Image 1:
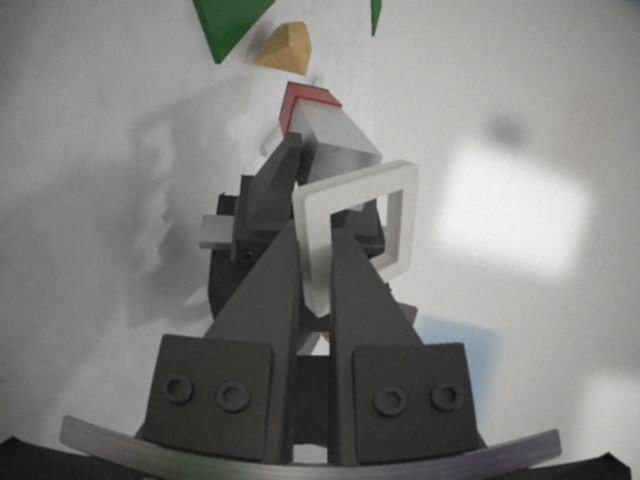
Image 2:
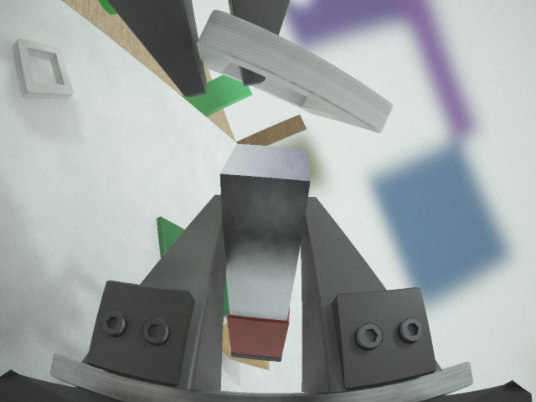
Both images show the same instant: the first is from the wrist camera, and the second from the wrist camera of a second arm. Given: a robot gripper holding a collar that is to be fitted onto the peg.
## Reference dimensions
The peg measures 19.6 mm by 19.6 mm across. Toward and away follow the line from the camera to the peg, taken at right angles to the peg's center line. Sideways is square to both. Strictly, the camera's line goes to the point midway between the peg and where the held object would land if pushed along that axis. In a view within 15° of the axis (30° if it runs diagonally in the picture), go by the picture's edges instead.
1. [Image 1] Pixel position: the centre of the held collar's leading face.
[355, 232]
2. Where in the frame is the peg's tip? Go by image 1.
[341, 179]
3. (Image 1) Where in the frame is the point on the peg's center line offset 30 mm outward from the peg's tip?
[374, 245]
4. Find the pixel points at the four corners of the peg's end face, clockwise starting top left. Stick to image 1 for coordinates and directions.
[318, 142], [383, 155], [361, 211], [301, 202]
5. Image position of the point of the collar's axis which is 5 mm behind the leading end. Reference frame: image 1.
[367, 240]
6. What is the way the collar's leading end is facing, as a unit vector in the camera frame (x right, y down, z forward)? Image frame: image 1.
[-0.54, -0.41, 0.73]
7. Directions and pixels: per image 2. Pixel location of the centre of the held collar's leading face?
[275, 89]
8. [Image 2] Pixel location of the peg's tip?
[268, 159]
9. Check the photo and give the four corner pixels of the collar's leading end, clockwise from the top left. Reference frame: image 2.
[195, 42], [384, 135], [312, 114], [200, 66]
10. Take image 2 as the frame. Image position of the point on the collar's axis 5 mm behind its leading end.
[284, 67]
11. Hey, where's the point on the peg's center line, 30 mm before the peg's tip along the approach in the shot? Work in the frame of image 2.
[275, 34]
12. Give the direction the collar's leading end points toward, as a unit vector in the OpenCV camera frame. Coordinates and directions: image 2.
[-0.40, 0.87, 0.29]
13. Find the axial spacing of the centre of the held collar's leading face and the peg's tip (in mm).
18.1
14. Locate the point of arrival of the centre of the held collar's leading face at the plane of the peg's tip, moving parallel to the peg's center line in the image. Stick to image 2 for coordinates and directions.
[270, 169]
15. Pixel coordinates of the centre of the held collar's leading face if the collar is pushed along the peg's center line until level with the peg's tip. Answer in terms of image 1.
[339, 195]
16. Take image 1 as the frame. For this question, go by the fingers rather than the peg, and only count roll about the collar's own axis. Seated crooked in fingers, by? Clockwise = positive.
-7°
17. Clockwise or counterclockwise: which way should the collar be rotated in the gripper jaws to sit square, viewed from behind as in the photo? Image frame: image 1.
Clockwise
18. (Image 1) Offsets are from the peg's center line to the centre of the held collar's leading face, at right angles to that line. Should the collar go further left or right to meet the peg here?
right
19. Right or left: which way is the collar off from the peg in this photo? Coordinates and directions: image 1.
It's off to the left.
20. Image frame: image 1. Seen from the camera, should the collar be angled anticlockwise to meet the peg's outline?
No
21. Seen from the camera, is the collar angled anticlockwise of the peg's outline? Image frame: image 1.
Yes
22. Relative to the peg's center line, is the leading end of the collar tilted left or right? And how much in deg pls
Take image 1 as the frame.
24 degrees left
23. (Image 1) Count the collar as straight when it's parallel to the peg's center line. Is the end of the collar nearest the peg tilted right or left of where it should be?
left
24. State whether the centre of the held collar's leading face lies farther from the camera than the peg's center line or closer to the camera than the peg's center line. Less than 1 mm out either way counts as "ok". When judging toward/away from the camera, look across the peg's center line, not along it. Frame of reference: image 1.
farther
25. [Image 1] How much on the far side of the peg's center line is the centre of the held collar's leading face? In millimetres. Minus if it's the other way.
4.9
